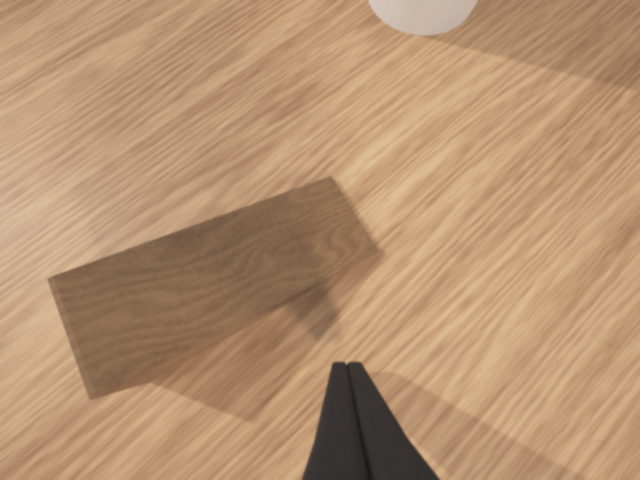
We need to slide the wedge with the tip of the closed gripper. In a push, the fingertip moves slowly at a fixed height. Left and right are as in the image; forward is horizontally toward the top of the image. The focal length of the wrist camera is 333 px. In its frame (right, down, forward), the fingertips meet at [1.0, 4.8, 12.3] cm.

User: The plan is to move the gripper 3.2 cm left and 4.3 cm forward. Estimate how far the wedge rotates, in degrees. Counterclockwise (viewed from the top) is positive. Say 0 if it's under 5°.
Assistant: 24
